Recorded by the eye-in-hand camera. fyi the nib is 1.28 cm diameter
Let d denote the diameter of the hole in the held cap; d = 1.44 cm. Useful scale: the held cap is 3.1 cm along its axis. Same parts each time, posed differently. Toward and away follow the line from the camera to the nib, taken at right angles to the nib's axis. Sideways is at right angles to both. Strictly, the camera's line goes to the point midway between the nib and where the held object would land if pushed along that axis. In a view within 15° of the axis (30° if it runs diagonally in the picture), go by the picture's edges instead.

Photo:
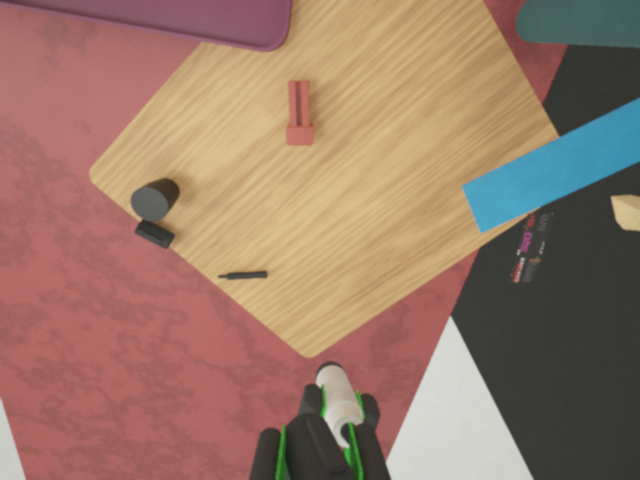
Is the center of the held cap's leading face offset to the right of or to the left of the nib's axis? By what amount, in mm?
14.7 mm left
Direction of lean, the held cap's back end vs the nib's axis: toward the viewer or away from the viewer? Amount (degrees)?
3 degrees away
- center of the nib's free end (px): x=351, y=439

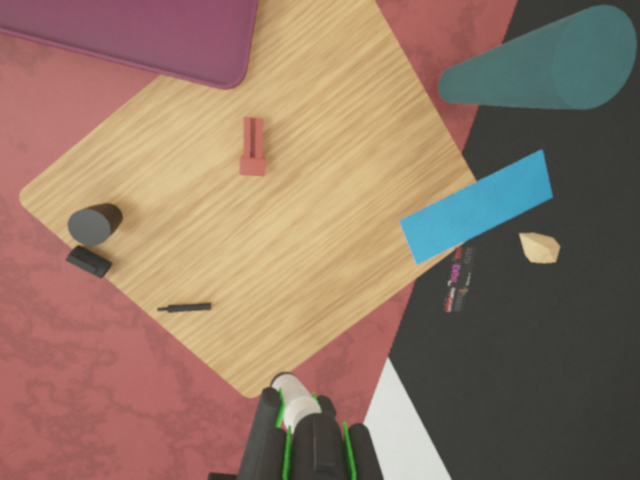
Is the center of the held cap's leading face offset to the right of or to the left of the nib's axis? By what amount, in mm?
0.0 mm
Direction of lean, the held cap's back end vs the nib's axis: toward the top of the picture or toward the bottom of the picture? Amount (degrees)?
8 degrees down
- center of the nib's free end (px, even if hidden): x=311, y=429

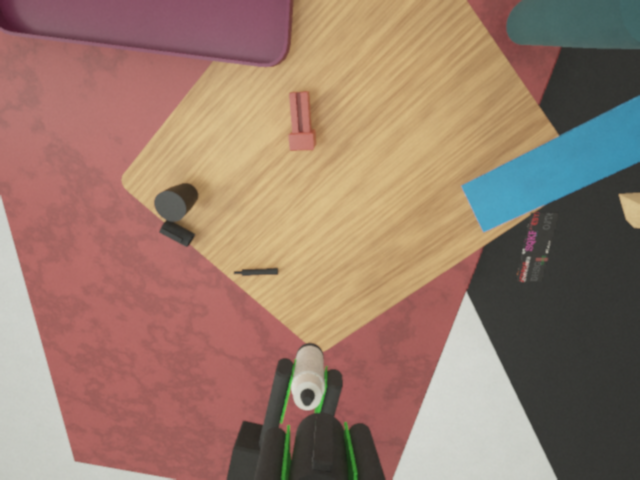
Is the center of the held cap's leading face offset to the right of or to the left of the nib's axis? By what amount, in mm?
5.1 mm right
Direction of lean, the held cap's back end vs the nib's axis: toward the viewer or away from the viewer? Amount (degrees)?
0 degrees
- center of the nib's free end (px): x=307, y=401

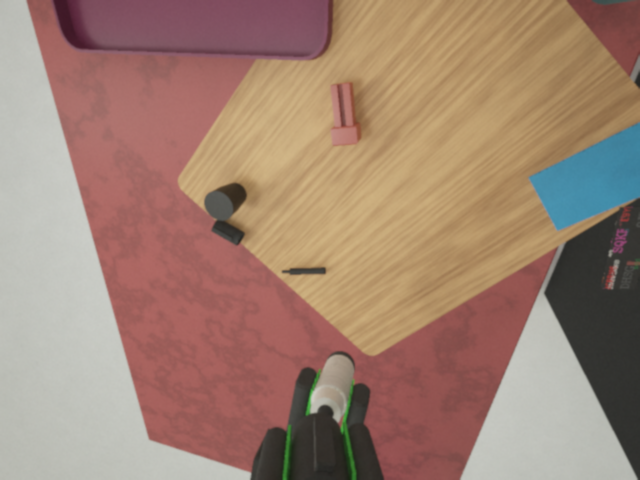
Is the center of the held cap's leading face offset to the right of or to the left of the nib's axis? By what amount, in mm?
0.2 mm left
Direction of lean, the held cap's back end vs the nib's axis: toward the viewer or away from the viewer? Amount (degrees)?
4 degrees toward
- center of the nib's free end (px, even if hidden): x=323, y=420

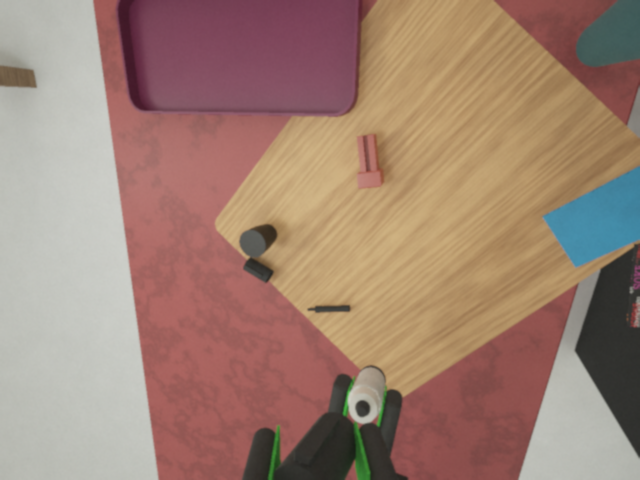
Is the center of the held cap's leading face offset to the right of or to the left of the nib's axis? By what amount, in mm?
5.1 mm left
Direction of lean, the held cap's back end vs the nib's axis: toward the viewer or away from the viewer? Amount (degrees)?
10 degrees away
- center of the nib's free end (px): x=361, y=412

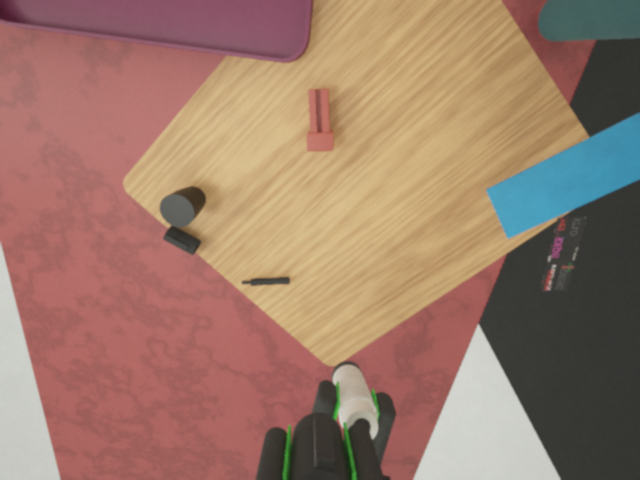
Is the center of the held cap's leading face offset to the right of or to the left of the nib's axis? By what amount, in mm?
15.5 mm left
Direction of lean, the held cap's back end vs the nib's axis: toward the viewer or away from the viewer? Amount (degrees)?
0 degrees
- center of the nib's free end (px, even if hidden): x=364, y=435

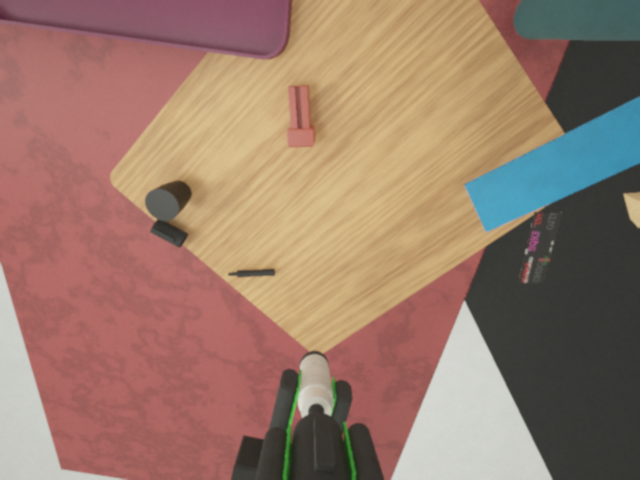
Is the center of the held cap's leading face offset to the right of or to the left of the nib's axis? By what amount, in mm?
0.0 mm
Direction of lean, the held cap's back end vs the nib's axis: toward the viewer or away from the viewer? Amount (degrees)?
0 degrees
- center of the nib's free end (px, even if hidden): x=316, y=418

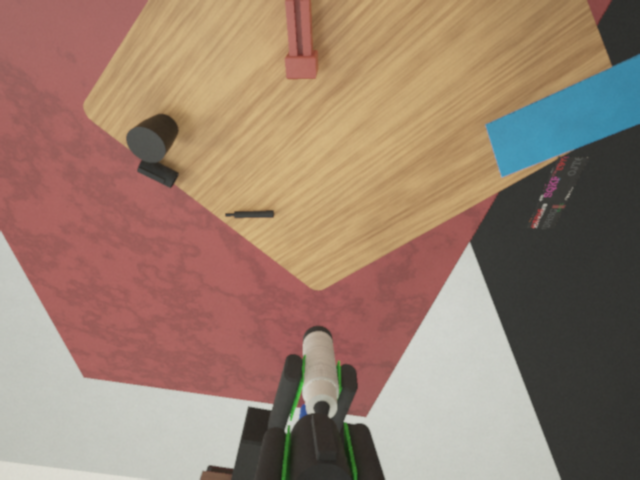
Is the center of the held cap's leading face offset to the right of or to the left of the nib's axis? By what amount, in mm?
2.9 mm left
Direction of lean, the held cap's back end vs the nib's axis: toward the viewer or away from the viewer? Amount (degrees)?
19 degrees toward
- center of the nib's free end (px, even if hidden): x=322, y=418
